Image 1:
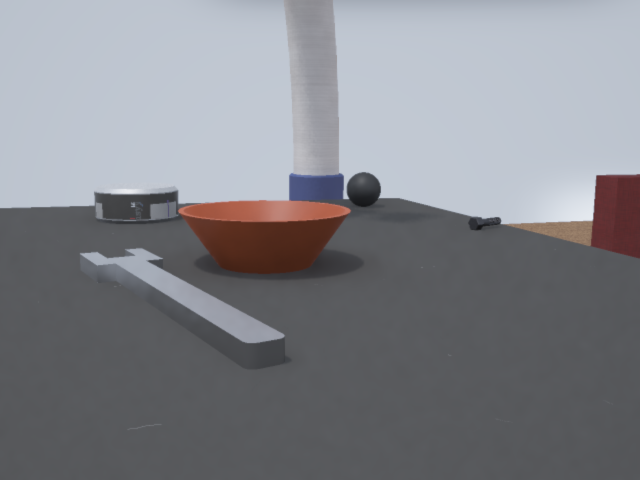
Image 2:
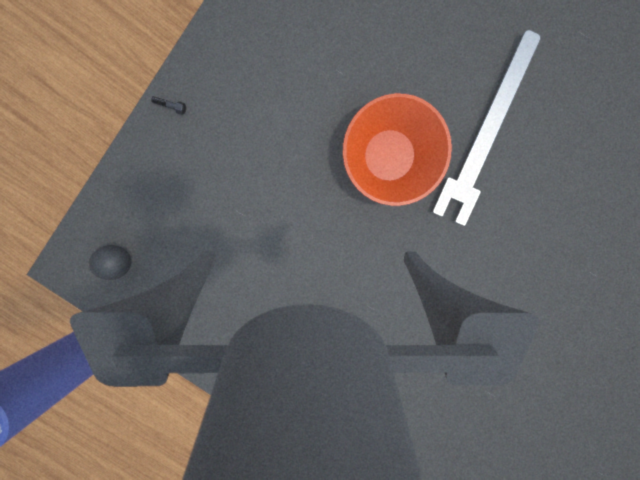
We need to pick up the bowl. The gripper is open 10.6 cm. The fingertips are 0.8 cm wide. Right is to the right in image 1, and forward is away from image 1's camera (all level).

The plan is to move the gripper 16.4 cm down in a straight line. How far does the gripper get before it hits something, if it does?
All the way
